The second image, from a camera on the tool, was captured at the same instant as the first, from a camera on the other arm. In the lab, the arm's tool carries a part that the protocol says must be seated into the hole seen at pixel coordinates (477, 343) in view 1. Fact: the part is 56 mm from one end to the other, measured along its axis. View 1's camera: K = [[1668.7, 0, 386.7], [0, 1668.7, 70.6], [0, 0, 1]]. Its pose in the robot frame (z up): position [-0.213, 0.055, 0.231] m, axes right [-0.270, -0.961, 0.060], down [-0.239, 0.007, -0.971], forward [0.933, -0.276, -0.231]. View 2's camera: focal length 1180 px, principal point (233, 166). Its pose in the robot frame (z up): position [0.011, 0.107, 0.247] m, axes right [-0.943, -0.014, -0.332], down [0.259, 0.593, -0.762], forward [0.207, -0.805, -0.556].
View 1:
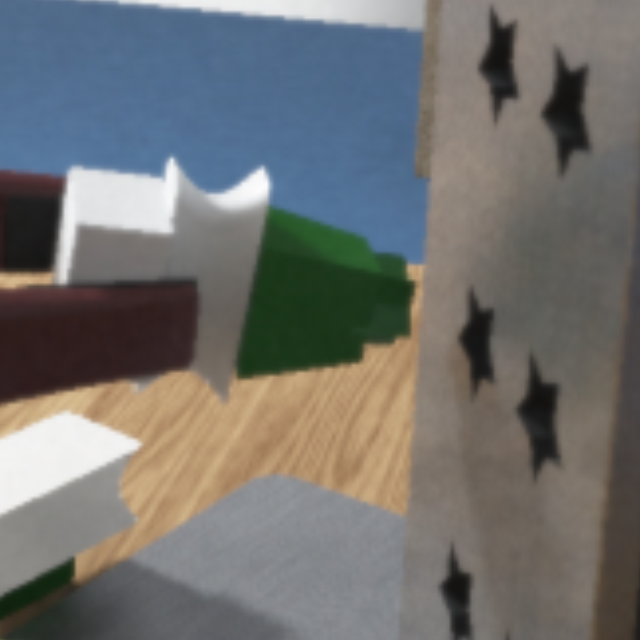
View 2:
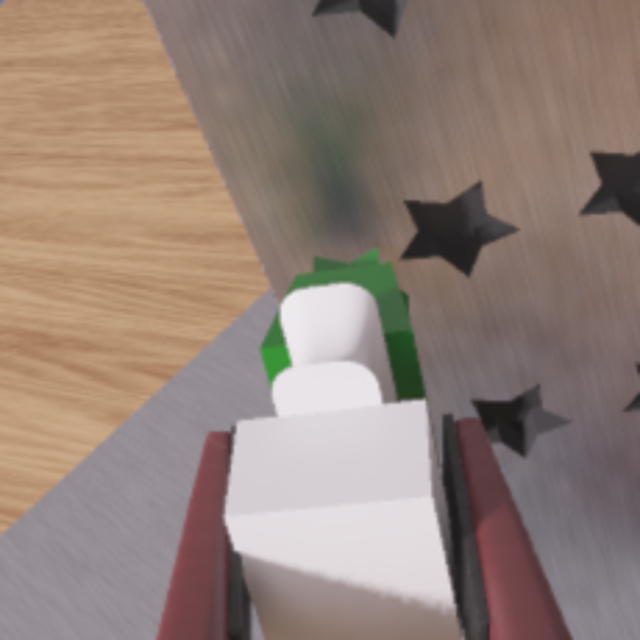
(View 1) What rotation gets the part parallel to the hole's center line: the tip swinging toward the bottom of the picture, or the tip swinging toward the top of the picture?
Up

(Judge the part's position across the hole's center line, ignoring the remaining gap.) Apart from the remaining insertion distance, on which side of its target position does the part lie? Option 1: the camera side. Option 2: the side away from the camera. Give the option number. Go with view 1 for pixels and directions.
2

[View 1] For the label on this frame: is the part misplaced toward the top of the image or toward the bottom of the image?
Top

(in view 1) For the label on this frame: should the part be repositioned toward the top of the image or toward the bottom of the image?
Bottom

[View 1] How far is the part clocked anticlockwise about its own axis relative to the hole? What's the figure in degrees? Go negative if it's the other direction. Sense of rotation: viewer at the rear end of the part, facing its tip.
-6
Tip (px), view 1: (403, 303)
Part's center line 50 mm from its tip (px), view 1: (101, 273)
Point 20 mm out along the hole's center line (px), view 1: (355, 349)
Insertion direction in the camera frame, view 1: [0.96, -0.01, 0.28]
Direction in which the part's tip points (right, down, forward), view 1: [0.95, 0.13, 0.27]
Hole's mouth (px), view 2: (454, 230)
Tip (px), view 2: (354, 286)
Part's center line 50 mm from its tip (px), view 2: (350, 546)
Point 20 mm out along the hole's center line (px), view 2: (474, 322)
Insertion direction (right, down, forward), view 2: [0.01, -0.59, 0.80]
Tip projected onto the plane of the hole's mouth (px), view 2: (350, 252)
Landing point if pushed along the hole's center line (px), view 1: (447, 301)

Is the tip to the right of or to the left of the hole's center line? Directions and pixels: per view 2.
Left
